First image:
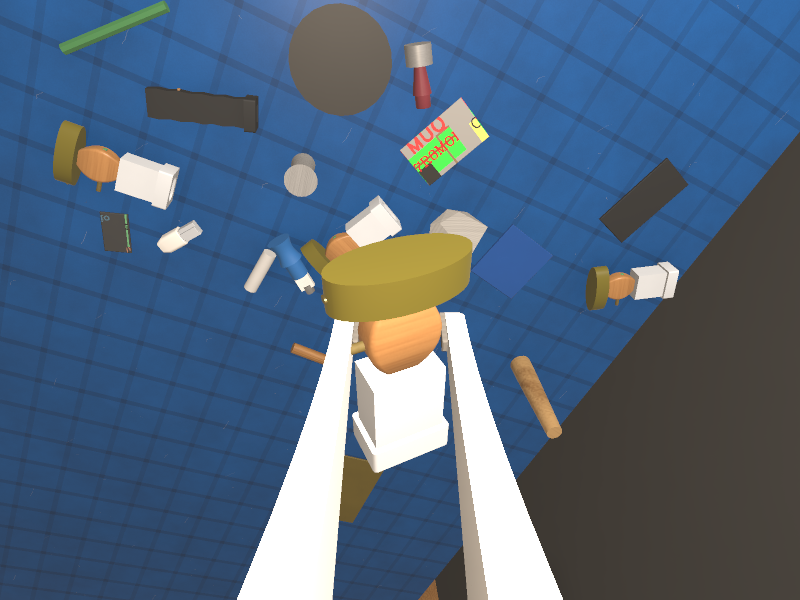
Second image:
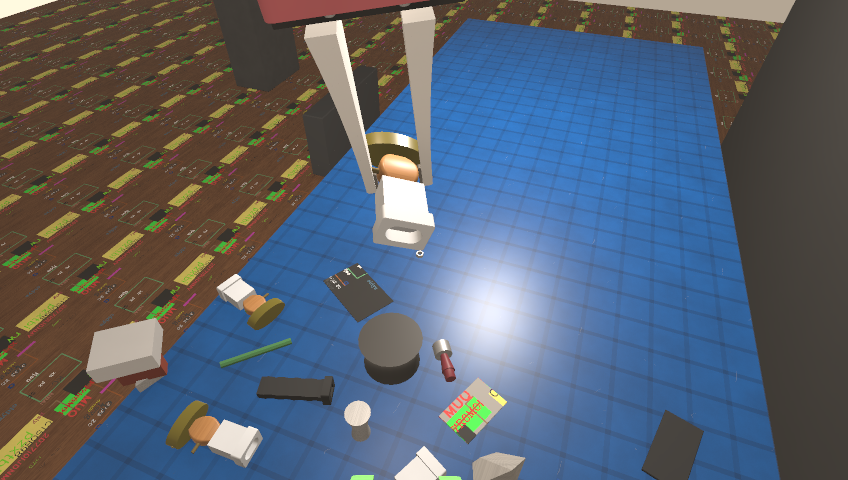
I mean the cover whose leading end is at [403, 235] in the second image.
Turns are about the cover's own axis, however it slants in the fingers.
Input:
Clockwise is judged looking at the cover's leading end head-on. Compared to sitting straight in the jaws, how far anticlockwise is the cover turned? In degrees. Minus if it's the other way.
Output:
-26

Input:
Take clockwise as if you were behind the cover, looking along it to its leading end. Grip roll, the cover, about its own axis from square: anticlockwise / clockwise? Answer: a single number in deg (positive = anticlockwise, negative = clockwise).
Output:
26

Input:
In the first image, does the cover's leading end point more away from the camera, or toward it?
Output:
Away
